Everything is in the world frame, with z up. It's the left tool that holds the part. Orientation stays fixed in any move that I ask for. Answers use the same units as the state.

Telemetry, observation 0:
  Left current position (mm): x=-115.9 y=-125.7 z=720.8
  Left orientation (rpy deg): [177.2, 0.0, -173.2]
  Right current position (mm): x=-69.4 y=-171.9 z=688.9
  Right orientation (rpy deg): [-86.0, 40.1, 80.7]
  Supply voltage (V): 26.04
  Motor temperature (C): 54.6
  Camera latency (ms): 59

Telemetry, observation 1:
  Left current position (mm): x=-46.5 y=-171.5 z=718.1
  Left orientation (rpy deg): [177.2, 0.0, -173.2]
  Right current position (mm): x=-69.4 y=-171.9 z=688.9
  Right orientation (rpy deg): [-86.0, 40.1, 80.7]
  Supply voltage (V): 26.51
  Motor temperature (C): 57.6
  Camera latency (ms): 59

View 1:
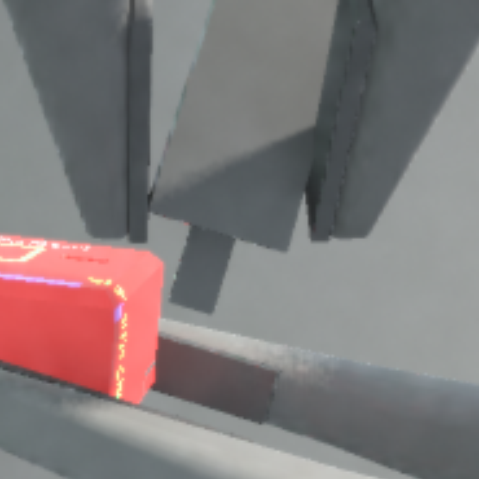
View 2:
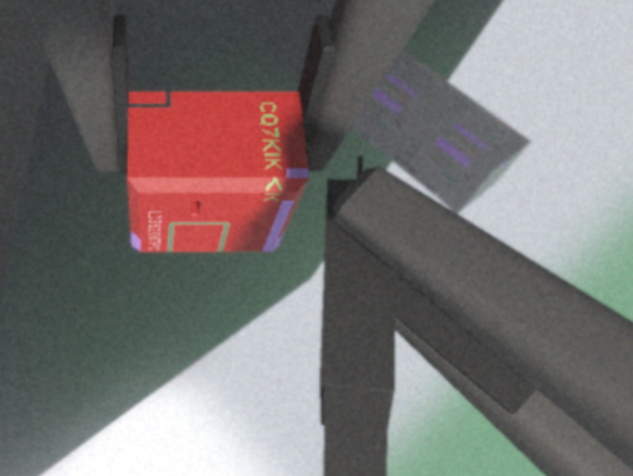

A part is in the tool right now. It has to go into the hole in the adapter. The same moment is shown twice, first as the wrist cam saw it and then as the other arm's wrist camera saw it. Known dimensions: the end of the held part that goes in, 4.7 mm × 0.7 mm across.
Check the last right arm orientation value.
[-86.0, 40.1, 80.7]
